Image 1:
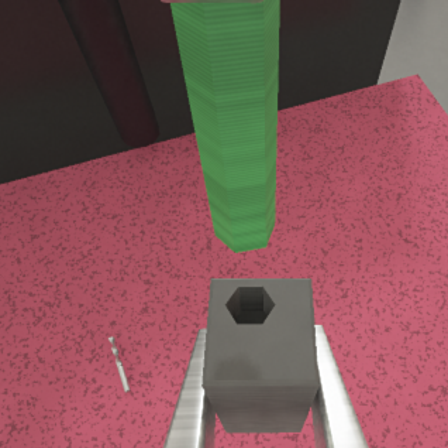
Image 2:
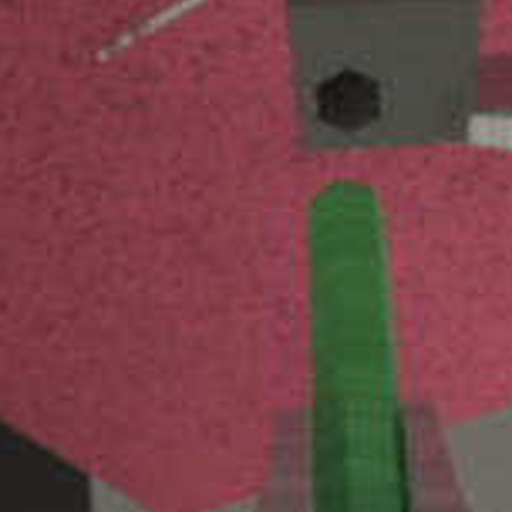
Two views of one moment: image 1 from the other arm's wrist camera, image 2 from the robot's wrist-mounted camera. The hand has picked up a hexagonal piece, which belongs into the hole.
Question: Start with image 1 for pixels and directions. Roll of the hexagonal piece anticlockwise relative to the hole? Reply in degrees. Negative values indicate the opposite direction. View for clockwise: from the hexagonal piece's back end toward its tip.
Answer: 13
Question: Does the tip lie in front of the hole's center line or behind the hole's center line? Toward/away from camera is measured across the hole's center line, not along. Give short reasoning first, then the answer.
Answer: Image 1: tip at (245, 231), hole at (250, 304)
Image 2: tip at (344, 207), hole at (348, 101)
Let g be the gap along the axis, d the offset away from image 1's camera, and s the offset to the right in image 1
s ≈ 0.4 mm
In image 1 it looks 15.7 mm out along the axis: 0.52 g + 0.85 d = 15.7
In image 2 it looks -1.9 mm across the axis (right is positive): -1.0 d - 0.07 s = -1.9
Solving: g = 27.1 mm, d = 1.9 mm
Answer: behind
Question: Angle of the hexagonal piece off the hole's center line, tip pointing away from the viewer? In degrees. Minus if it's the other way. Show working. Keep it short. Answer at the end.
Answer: Tip at (245, 231)
30 mm back along its center line: (232, 77)
If it were straight, that would be at (232, 77)
The difference has a component of 0.0 px toward the viewer
At about 4.1 px/mm, that's 0.0 / 4.1 = 0.0 mm
Its back end leans asin(0.0 / 30) = 0° that way
Answer: 0
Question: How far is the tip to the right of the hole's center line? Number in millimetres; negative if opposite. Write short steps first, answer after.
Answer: Tip at (245, 231), hole at (250, 304)
Gap along the axis ≈ 26.9 mm
Pushed straight in, it lands at (251, 298)
Its miss has a component of 1.3 px to the right
Scale that way ≈ 3.58 px/mm
Offset = 1.3 / 3.58 = 0.4 mm
Answer: 0.4
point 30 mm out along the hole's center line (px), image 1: (243, 227)
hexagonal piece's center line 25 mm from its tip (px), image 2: (351, 326)
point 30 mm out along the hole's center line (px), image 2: (357, 220)
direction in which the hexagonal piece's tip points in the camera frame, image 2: [-0.05, -0.85, 0.52]
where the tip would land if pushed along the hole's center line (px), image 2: (337, 101)
